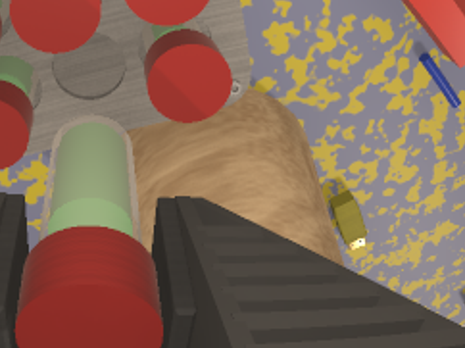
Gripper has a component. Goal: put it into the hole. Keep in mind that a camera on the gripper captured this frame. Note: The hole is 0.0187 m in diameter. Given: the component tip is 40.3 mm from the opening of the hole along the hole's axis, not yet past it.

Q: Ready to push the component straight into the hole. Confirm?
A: Not yet. Shift the component 0.0015 m to the left. Then slide it straight in.
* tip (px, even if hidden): [92, 148]
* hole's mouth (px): [88, 66]
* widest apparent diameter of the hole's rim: 74 px
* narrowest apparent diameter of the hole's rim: 68 px
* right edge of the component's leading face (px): [127, 149]
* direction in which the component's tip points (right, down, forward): [-0.06, -0.57, 0.82]
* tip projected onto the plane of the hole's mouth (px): [94, 70]
